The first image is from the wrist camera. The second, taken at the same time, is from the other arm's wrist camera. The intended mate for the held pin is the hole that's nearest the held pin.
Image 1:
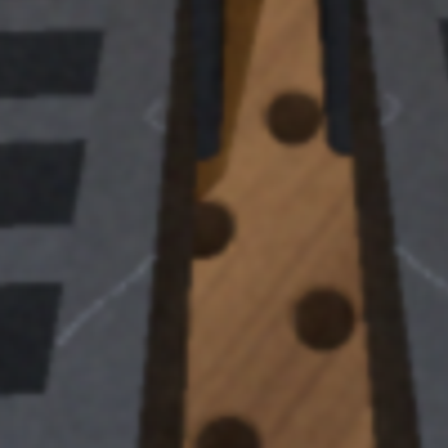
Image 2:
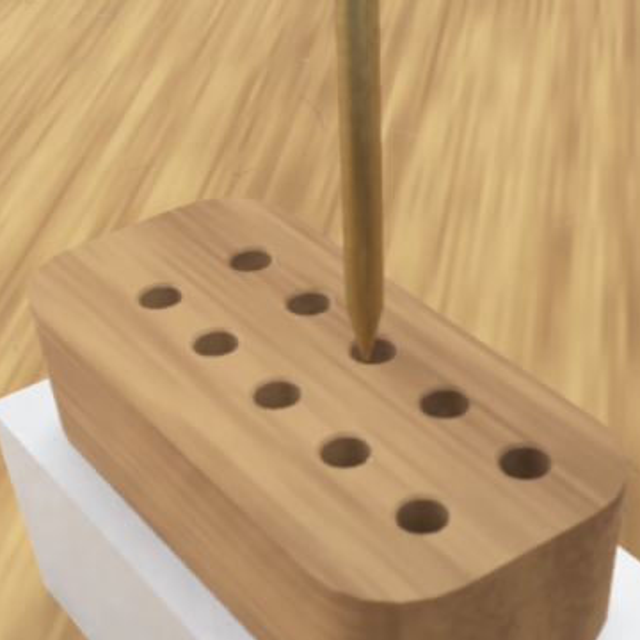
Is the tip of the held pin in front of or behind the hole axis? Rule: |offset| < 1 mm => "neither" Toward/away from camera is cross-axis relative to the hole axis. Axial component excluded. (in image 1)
in front
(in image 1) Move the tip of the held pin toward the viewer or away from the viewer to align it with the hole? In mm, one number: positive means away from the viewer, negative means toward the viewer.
+2.7
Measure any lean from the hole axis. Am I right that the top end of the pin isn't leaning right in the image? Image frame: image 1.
No
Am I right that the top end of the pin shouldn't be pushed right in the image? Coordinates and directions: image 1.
Yes
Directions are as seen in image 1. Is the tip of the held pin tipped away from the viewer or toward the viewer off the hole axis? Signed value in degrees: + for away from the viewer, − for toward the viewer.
0
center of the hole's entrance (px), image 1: [203, 228]
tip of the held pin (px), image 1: [197, 199]
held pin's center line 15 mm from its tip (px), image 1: [216, 105]
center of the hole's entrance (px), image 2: [345, 449]
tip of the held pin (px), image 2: [366, 359]
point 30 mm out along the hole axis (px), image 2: [327, 167]
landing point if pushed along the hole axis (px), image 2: [370, 453]
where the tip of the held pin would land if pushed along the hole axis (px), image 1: [202, 258]
